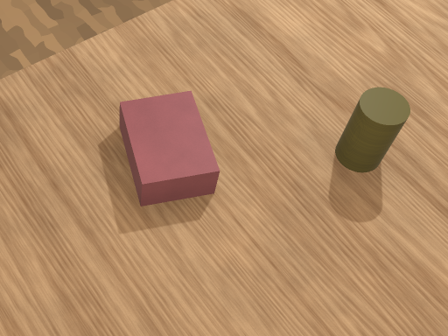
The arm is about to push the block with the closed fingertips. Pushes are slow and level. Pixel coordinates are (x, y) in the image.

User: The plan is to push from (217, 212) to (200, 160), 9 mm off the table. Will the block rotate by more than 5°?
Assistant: Yes.
